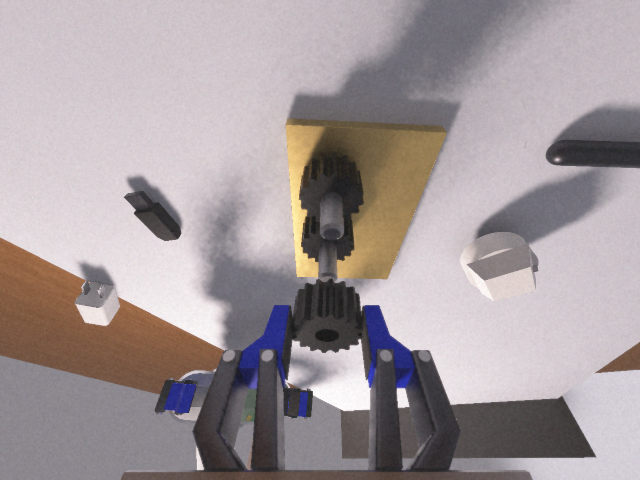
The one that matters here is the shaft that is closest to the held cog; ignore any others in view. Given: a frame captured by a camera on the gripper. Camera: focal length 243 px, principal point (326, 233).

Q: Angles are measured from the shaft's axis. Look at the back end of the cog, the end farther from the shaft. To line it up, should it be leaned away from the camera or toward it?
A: Away
